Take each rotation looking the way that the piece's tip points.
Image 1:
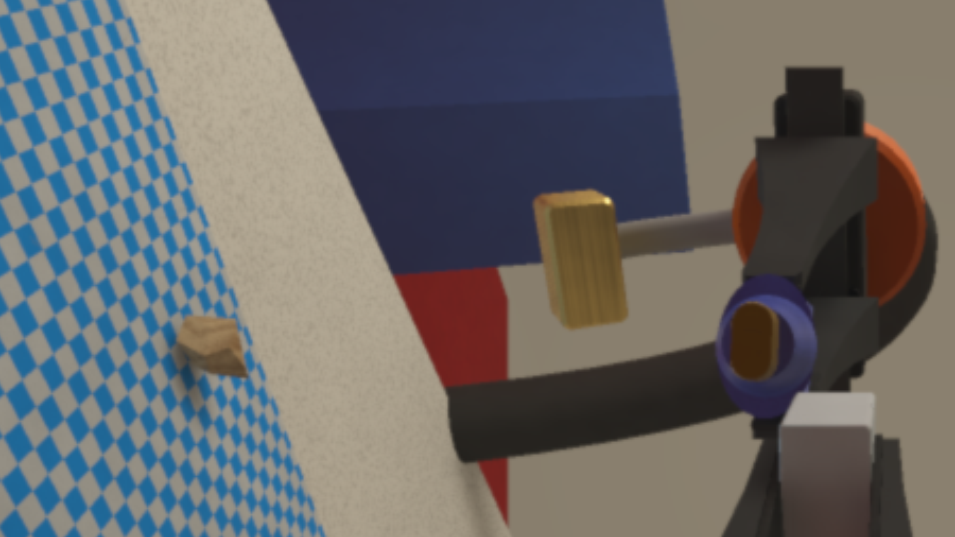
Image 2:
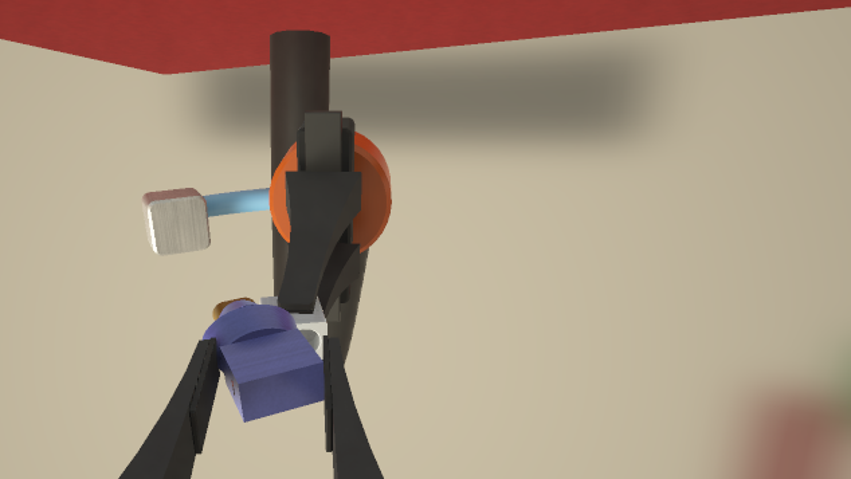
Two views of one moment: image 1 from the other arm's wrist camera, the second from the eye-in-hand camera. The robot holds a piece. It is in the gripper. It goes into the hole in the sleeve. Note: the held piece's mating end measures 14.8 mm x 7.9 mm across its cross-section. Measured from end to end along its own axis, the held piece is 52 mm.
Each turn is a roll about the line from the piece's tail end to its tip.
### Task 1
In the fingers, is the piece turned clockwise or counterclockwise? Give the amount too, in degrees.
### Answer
Counterclockwise, 3°
